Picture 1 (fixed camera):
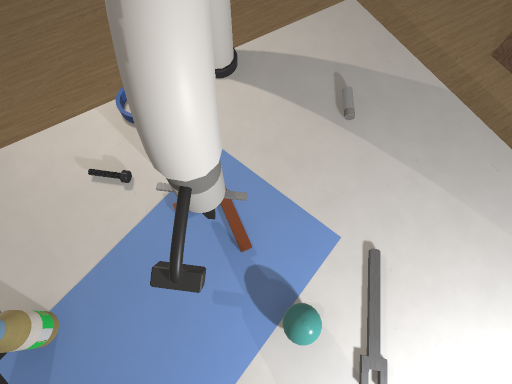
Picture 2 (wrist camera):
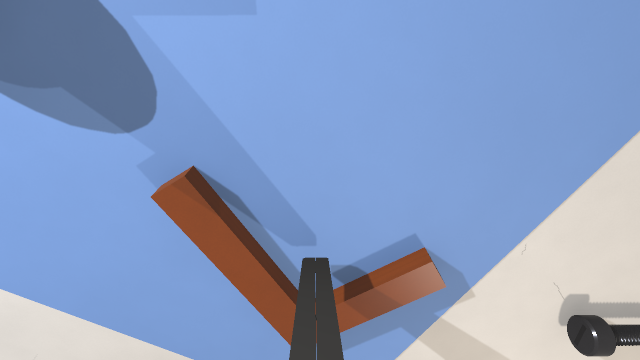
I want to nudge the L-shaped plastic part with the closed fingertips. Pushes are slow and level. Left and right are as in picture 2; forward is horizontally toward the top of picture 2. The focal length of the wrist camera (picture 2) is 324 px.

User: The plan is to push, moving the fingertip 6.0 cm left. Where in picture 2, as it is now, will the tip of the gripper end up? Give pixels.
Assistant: (201, 262)

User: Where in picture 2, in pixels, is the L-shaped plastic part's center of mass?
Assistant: (298, 279)

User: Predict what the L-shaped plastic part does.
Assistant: It slides, and turns counterclockwise by about 20° (seen from above).
